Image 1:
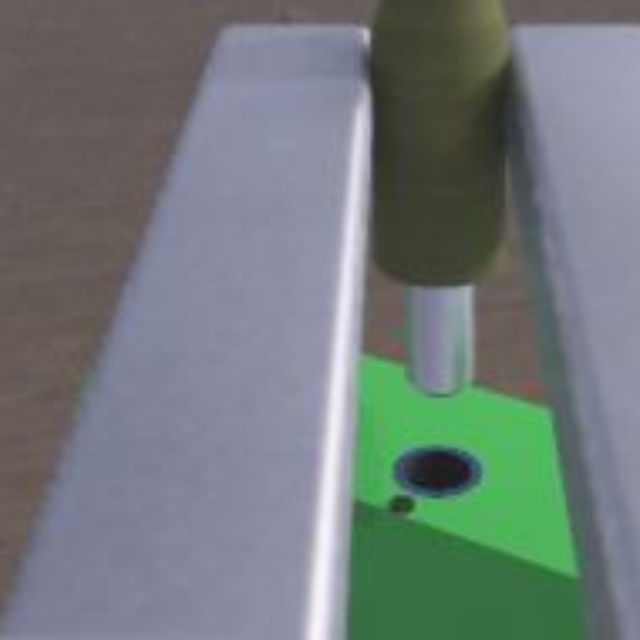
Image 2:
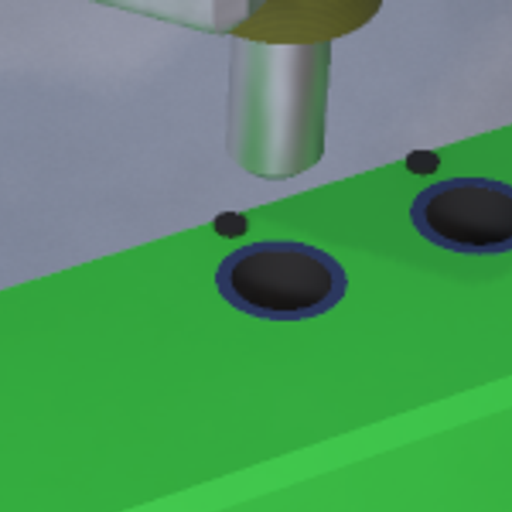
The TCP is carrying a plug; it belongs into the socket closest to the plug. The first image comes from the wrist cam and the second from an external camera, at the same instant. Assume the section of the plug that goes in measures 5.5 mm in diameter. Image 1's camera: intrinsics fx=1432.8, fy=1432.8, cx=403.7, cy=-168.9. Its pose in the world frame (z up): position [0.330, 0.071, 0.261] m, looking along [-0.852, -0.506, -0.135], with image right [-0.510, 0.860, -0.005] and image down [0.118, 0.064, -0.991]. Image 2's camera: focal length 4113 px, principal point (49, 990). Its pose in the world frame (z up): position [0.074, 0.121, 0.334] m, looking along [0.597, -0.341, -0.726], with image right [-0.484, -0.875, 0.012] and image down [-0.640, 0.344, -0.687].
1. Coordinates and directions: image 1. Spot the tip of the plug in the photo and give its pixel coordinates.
(439, 385)
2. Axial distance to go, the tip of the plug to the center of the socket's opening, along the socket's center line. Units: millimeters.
8.1 mm
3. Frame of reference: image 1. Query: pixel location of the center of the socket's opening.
(437, 471)
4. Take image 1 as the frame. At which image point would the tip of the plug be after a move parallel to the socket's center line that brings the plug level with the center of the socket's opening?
(439, 477)
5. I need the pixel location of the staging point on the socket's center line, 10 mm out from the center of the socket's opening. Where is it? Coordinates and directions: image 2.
(291, 133)
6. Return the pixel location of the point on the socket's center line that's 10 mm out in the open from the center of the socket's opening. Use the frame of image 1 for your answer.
(437, 358)
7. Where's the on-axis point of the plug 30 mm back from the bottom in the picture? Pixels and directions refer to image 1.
(438, 30)
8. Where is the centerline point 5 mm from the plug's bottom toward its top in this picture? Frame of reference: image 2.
(278, 83)
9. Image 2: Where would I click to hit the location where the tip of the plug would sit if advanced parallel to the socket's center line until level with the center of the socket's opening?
(266, 277)
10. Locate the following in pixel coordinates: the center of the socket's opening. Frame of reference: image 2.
(281, 280)
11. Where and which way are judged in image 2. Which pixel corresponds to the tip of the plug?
(273, 159)
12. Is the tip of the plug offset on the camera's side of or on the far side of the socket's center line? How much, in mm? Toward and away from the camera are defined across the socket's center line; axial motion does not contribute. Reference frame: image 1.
Camera's side, 0.9 mm
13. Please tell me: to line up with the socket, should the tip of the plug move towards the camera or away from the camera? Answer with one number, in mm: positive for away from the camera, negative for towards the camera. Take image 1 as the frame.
0.9
